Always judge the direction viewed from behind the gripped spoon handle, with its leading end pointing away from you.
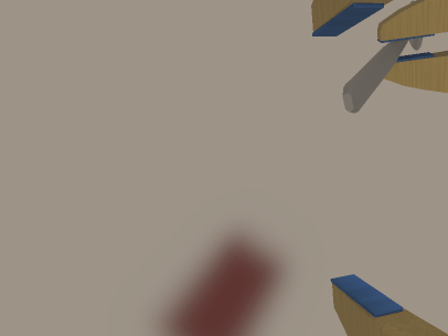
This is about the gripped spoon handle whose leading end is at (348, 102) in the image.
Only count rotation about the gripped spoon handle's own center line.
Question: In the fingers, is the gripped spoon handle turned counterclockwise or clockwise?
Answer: clockwise
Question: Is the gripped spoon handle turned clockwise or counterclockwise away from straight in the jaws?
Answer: clockwise
